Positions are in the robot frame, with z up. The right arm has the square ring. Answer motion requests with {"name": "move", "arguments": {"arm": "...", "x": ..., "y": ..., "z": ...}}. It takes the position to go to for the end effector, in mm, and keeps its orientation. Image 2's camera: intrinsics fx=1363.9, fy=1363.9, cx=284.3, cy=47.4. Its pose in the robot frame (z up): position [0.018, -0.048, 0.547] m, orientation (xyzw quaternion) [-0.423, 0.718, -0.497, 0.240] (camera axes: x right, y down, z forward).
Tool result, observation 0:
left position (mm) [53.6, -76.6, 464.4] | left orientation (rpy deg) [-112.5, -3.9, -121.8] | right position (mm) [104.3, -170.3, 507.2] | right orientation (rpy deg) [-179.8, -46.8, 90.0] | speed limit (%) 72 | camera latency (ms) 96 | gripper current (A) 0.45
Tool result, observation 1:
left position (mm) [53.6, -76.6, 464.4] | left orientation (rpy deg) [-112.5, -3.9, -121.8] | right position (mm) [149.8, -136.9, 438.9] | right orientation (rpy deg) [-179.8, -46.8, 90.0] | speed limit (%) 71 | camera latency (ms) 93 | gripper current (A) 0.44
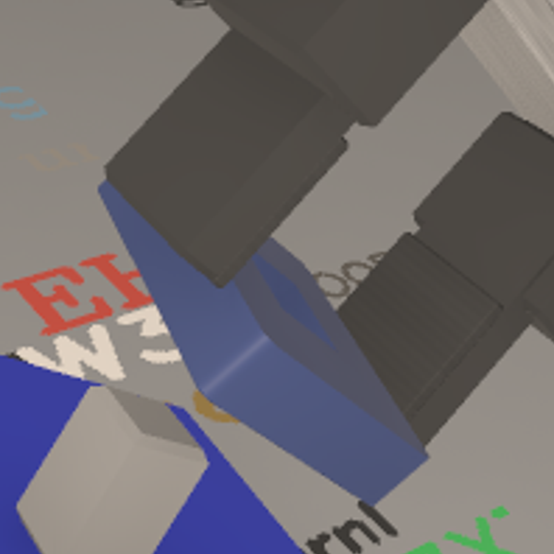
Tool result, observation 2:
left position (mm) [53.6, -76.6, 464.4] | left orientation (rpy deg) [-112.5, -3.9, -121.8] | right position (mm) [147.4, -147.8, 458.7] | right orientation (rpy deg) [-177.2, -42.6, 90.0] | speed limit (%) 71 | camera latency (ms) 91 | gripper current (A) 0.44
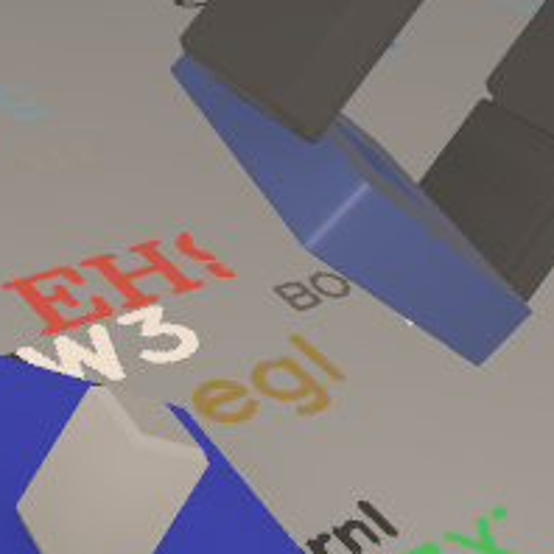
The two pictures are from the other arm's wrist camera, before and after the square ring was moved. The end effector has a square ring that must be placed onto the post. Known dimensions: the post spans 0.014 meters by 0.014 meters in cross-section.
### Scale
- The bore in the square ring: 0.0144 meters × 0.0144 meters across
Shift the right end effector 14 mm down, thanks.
{"name": "move", "arguments": {"arm": "right", "x": 147.4, "y": -147.8, "z": 444.7}}
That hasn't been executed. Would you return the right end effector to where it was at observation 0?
{"name": "move", "arguments": {"arm": "right", "x": 104.3, "y": -170.3, "z": 507.2}}
